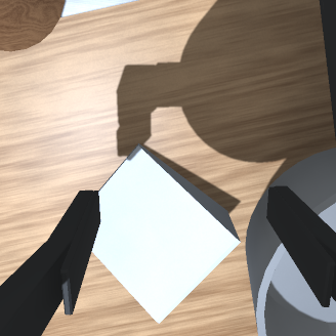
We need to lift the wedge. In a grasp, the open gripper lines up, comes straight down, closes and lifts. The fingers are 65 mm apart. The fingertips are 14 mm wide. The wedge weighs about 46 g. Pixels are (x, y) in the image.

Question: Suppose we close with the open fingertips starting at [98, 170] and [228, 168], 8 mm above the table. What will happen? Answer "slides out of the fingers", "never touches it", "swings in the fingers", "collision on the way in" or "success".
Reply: slides out of the fingers
